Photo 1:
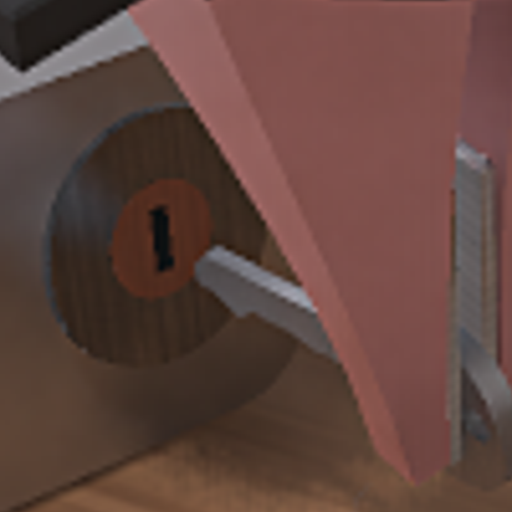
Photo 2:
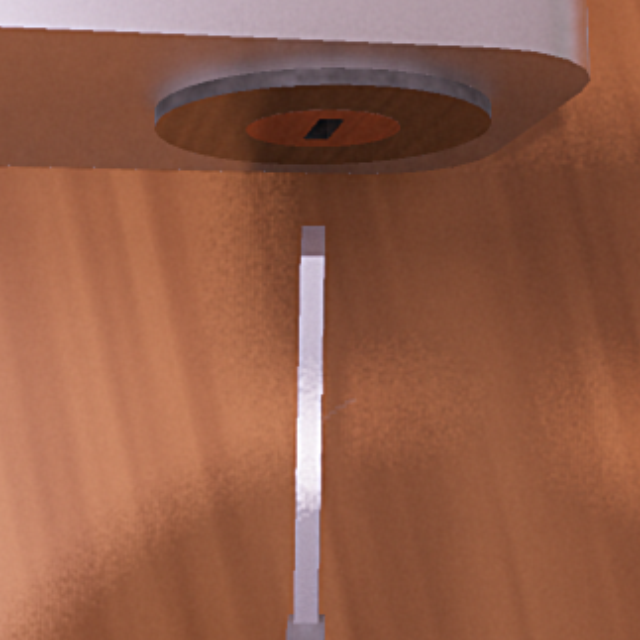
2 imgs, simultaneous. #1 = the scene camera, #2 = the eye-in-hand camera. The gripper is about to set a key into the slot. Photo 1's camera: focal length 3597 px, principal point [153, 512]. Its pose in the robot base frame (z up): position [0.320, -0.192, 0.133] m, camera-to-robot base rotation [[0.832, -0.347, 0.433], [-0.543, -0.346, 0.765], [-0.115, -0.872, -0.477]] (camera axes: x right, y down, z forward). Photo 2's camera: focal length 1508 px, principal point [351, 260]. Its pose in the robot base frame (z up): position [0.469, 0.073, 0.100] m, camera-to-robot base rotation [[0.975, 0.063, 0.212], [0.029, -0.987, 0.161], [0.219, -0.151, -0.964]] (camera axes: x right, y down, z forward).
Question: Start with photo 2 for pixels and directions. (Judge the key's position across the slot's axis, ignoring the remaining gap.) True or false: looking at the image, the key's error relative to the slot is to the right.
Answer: False
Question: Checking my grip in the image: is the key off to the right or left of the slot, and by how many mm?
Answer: Left, 1 mm
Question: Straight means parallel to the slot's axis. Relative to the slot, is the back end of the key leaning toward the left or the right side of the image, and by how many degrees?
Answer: Toward the left side, 2.2 degrees
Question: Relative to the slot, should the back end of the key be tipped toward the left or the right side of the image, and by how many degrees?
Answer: Toward the right side, 2.2 degrees
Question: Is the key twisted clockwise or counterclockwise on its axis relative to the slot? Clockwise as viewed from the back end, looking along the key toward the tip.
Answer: counterclockwise
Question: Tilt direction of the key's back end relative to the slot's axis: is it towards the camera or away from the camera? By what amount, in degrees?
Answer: 0.2° towards
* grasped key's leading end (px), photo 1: [203, 270]
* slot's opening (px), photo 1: [161, 238]
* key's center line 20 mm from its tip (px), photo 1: [318, 329]
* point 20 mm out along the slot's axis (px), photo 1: [278, 292]
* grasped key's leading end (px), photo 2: [313, 227]
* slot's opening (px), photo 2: [323, 128]
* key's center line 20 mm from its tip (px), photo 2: [309, 468]
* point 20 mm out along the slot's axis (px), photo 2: [328, 366]
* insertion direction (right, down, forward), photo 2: [-0.02, -0.99, 0.15]
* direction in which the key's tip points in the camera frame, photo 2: [0.01, -0.99, 0.15]
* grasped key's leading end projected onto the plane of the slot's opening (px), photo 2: [311, 130]
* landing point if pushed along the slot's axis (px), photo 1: [155, 248]
